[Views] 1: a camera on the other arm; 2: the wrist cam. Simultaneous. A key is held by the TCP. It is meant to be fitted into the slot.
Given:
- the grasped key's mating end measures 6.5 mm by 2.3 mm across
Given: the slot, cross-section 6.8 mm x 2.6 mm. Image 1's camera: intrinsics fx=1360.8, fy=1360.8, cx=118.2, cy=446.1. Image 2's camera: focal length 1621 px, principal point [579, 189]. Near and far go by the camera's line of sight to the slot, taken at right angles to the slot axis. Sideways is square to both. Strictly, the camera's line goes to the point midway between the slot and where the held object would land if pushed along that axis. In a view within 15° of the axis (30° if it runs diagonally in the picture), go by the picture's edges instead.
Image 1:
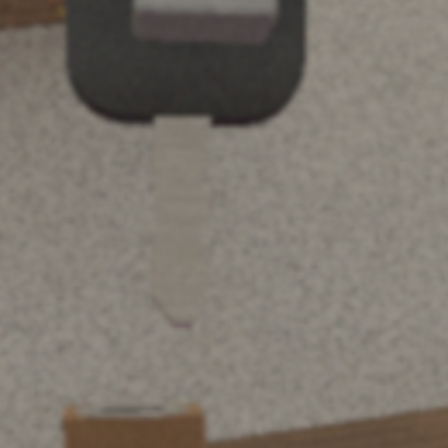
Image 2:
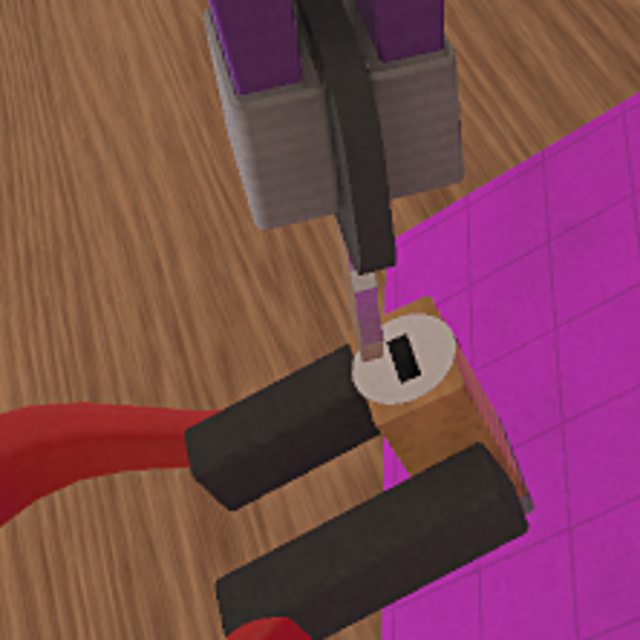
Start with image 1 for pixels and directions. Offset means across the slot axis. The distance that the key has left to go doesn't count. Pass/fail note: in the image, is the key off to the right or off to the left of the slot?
Off to the right
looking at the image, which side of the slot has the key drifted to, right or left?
right
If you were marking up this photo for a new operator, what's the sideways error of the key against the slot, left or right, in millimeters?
Right, 6 mm
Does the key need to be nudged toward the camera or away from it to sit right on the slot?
Away from it
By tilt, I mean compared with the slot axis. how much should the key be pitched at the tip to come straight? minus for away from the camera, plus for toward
-16°
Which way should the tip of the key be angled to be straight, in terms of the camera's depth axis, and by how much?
Away from the camera, 16°
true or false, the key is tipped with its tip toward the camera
true
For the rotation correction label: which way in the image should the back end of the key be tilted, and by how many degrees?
Left, 2°
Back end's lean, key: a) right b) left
a
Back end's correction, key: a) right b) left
b
